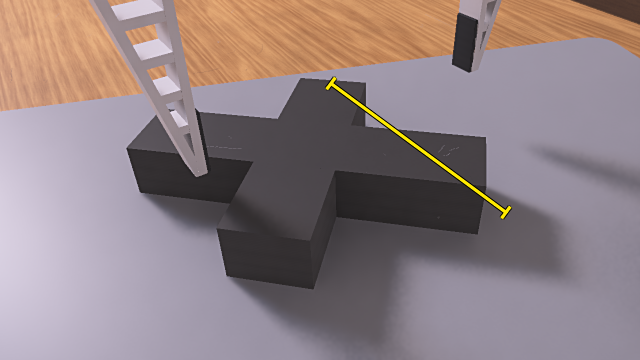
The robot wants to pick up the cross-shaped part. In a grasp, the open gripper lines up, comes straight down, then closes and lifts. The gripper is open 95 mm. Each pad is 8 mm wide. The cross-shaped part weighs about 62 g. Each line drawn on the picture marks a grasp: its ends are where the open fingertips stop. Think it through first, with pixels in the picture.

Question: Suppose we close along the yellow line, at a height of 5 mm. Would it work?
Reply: Open fingertips: (330, 83) and (505, 212)
Way in: clear.
The fingers overlap it by 13 mm from their tips.
They meet a corner or a slope.
That's too steep for friction to hold.
Answer: No.
